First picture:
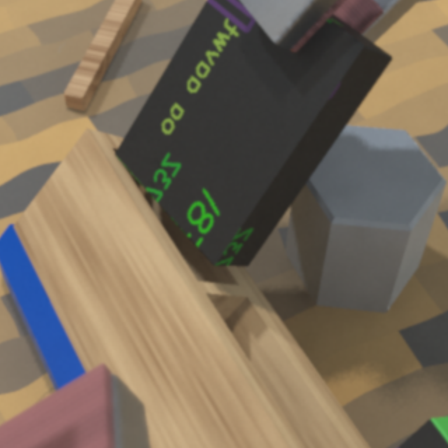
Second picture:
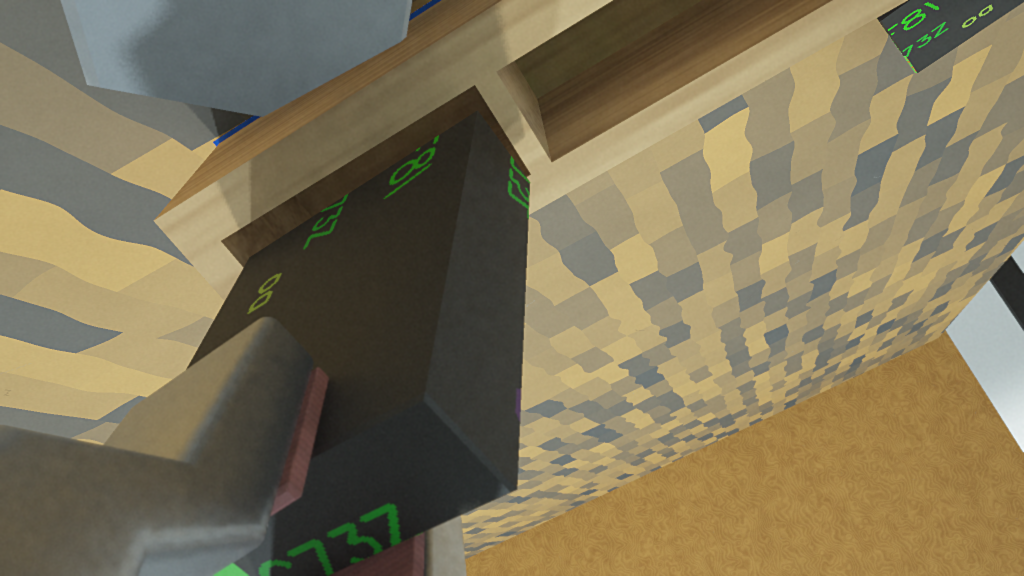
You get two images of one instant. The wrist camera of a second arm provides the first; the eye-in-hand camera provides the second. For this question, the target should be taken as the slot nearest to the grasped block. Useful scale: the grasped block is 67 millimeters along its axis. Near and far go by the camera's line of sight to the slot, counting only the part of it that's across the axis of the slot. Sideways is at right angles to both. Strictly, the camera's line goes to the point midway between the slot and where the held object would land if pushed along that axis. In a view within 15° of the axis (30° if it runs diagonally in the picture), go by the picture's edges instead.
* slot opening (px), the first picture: (173, 214)
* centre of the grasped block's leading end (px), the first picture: (178, 209)
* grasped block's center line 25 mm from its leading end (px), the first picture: (225, 135)
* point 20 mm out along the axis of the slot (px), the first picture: (216, 162)
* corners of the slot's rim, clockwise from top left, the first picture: (112, 147), (152, 158), (239, 285), (197, 281)
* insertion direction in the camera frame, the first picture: [-0.58, 0.74, 0.35]
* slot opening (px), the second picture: (374, 208)
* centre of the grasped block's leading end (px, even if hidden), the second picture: (385, 219)
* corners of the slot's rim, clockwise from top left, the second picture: (220, 240), (474, 84), (531, 174), (285, 316)
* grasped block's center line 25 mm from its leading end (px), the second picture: (357, 305)
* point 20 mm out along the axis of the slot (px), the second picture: (359, 260)
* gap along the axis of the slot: 3 mm
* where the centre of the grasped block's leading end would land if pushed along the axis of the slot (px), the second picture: (387, 212)
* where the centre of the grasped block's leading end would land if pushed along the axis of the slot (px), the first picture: (171, 216)

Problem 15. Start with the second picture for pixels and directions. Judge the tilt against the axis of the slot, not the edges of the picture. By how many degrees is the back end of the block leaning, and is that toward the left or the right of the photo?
2°, toward the left.

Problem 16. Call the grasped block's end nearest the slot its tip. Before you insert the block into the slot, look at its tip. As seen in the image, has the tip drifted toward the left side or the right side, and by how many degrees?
The right side, 2 degrees

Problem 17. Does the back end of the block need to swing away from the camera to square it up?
No

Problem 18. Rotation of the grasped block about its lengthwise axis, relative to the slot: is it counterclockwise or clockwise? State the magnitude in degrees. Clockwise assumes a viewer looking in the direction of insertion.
3 degrees counterclockwise

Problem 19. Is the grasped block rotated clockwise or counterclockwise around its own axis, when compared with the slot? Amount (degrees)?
3 degrees counterclockwise

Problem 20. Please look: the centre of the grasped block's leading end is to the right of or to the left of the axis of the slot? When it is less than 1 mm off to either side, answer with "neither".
right

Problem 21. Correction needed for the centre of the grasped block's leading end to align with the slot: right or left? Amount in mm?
2 mm left

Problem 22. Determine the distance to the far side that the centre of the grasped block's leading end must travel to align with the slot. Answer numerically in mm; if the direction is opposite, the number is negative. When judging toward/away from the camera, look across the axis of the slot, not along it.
0

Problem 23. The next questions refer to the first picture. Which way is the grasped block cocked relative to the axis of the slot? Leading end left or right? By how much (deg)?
7 degrees right

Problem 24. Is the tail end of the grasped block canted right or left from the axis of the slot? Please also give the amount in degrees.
7 degrees left
